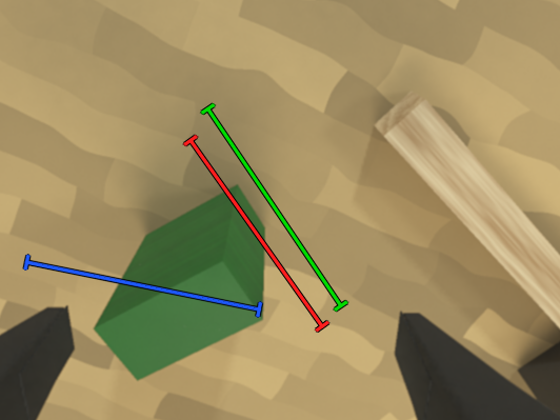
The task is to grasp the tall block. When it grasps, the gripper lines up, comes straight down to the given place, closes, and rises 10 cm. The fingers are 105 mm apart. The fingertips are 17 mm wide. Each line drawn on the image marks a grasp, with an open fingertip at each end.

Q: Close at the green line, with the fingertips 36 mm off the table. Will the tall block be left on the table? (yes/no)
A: yes
